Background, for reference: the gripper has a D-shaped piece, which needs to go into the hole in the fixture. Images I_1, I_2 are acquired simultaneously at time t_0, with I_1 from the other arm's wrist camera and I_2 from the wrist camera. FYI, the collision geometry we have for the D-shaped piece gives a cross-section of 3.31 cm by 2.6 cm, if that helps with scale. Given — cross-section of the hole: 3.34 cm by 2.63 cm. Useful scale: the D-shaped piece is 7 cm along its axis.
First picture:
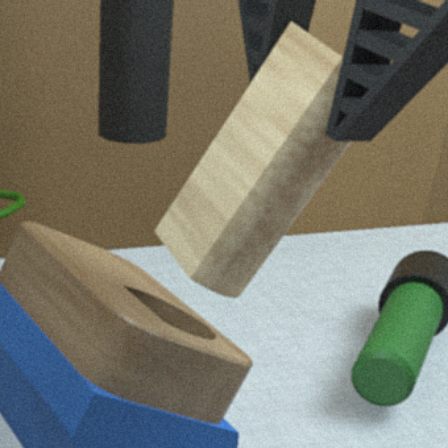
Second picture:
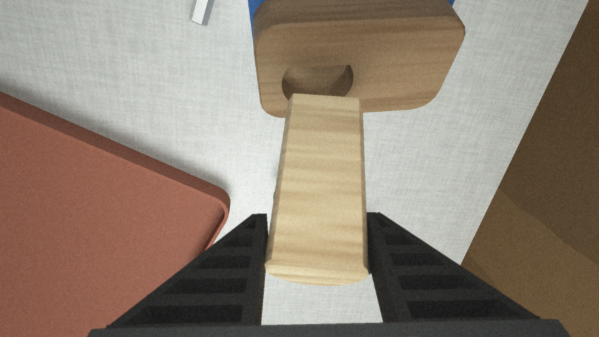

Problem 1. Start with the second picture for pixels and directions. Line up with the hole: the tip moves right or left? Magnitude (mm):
0.6 mm left
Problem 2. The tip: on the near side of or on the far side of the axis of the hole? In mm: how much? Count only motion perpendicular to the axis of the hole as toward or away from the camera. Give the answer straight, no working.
1.7 mm to the far side
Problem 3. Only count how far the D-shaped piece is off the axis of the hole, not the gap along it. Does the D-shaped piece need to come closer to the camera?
Yes.
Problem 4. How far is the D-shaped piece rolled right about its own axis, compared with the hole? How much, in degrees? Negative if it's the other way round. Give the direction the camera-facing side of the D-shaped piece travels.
0.0
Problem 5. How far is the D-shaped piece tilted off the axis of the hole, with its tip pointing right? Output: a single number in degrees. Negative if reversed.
10.5
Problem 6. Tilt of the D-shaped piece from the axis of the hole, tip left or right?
Right
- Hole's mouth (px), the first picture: (167, 312)
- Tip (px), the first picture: (194, 264)
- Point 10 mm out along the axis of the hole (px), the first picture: (182, 283)
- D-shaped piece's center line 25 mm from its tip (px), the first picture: (242, 194)
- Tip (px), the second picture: (324, 111)
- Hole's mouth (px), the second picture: (317, 83)
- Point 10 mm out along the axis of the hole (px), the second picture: (320, 98)
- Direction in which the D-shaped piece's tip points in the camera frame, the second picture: [0.08, -0.83, 0.55]
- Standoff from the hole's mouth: 16.5 mm
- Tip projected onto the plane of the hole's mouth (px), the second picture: (319, 86)
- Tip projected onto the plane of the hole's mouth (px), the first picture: (169, 312)
